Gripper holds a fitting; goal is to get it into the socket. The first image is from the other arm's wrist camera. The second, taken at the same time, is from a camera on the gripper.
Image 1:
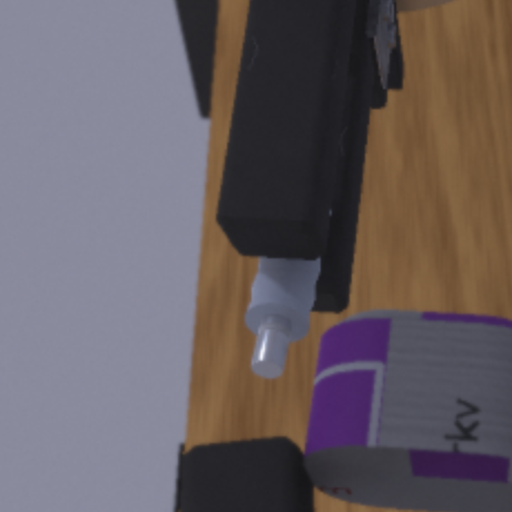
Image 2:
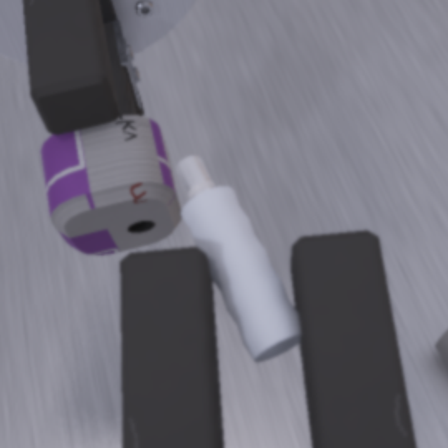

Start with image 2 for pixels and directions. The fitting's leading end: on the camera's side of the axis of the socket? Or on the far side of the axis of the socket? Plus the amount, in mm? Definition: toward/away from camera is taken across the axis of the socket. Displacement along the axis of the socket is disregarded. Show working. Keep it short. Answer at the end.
Image 2: tip at (187, 163), socket at (141, 227)
Image 1: tip at (266, 369), socket at (452, 362)
Let g be the gap along the axis, d the offset away from image 2's camera, and s the offset to the right in image 2
s ≈ 10.0 mm
In image 2 it looks -8.2 mm out along the axis: 0.92 g + 0.4 d - 0.02 s = -8.2
In image 1 it looks -24.3 mm across the axis (right is positive): 1.0 d + 0.1 s = -24.3
Solving: g = 2.3 mm, d = -25.3 mm
So: camera's side, 25.3 mm

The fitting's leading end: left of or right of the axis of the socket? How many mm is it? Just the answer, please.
right, 10.0 mm
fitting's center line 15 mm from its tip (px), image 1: (285, 282)
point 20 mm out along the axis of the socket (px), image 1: (463, 218)
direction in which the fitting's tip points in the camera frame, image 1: [-0.08, 0.80, -0.60]
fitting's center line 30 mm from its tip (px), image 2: (273, 334)
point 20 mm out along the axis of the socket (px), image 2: (162, 328)
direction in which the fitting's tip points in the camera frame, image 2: [-0.42, -0.80, 0.42]
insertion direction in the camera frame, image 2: [-0.24, -0.87, 0.43]
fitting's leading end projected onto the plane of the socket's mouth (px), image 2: (184, 151)
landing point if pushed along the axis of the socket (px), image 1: (264, 385)

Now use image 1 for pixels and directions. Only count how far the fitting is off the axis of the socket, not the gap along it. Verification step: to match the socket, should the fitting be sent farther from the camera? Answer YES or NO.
NO
